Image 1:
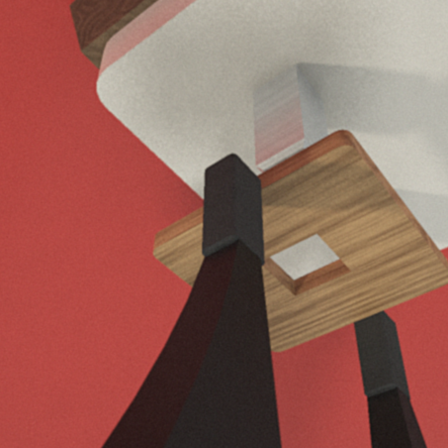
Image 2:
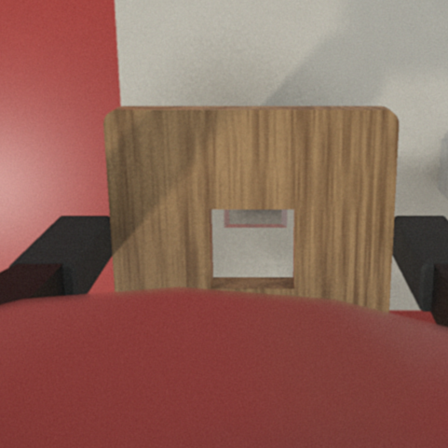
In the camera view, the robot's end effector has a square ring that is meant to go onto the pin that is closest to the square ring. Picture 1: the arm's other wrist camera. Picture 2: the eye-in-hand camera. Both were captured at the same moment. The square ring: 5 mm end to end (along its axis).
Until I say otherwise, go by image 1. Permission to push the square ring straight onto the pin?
Yes. It's lined up and straight, so slide it straight on.

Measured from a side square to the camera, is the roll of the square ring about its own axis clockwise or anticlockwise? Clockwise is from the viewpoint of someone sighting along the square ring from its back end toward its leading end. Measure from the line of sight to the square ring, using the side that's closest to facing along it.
Anticlockwise
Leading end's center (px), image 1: [303, 250]
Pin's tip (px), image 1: [295, 173]
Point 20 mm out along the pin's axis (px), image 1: [301, 230]
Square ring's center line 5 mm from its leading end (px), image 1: [305, 266]
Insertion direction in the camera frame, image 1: [0.01, -0.77, 0.64]
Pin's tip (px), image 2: [255, 199]
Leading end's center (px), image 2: [252, 239]
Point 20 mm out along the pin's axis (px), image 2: [253, 228]
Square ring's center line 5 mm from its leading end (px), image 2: [252, 249]
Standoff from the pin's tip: 26.4 mm
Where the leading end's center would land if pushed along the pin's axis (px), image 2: [255, 198]
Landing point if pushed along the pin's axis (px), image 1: [296, 173]

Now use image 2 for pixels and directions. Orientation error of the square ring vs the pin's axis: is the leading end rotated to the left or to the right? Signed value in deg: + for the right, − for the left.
0
